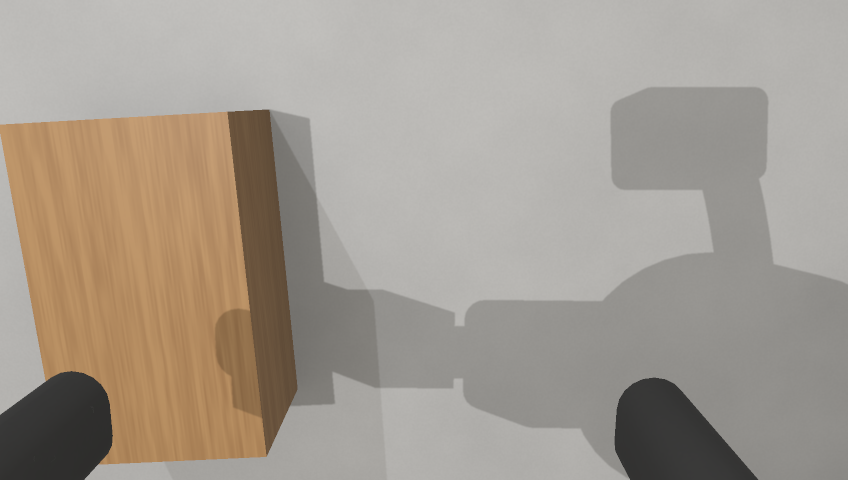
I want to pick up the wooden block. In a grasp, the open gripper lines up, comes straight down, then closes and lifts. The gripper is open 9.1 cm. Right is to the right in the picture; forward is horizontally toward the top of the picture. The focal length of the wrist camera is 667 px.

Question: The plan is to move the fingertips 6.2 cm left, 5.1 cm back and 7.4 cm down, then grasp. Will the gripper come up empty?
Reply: Yes.
